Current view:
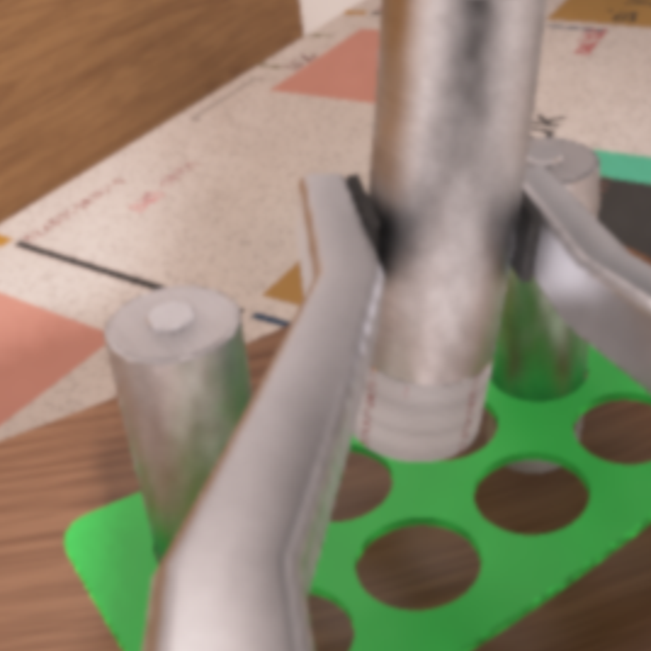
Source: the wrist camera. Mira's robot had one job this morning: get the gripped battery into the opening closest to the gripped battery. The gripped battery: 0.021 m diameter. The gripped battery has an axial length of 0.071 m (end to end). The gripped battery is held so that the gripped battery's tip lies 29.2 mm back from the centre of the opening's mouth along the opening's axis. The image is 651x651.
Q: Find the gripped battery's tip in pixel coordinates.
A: [412, 418]
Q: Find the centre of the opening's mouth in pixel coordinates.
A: [418, 562]
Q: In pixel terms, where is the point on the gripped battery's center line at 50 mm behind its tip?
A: [452, 121]
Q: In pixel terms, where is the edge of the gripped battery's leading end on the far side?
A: [411, 378]
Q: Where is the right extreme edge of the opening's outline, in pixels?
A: [481, 558]
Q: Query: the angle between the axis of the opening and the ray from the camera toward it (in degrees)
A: 41 deg
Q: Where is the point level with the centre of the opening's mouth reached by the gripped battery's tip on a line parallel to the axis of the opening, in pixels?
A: [413, 542]
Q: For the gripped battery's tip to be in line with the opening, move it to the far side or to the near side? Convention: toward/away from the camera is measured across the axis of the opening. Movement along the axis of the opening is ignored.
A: near side
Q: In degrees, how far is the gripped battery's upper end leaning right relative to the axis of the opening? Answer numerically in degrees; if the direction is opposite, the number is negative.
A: 8
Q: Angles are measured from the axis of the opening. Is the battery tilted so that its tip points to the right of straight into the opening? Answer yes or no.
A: no
